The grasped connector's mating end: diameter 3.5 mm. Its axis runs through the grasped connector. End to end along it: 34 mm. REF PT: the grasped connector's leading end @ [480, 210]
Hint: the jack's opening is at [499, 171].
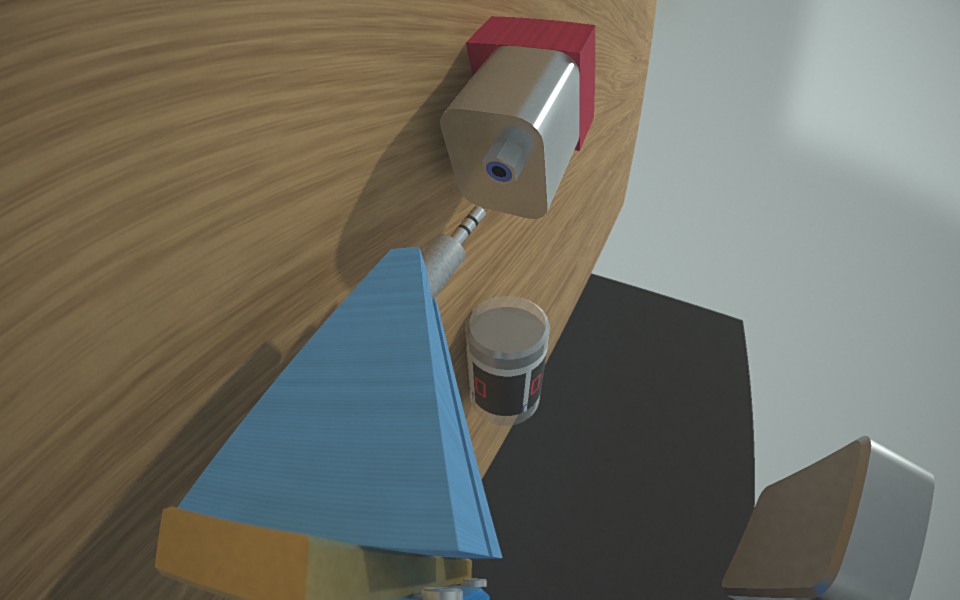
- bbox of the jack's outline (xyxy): [491, 165, 506, 177]
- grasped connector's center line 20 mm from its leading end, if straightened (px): [445, 274]
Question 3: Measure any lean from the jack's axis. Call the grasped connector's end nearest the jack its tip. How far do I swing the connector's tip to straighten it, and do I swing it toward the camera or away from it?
4.0°, toward the camera
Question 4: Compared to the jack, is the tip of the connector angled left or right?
Right.
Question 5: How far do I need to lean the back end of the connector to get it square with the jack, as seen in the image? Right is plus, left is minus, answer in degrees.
8.3°
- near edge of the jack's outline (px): [501, 167]
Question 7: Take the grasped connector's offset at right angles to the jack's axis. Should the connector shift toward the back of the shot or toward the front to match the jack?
Toward the front
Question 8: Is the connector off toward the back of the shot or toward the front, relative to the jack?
Toward the back
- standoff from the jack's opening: 12.6 mm
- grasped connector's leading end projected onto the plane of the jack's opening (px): [499, 175]
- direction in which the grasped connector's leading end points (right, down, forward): [0.51, -0.73, 0.46]
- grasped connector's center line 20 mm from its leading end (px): [435, 265]
